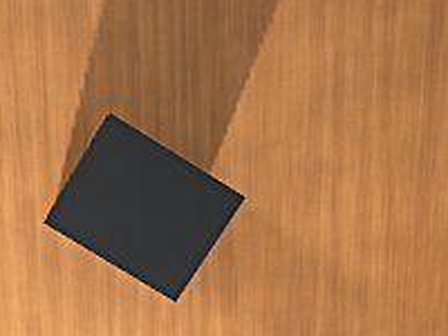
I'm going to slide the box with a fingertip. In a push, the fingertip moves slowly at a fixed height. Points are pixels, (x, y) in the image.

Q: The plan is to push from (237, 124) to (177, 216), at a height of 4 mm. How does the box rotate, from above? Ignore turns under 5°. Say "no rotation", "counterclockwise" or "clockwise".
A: clockwise
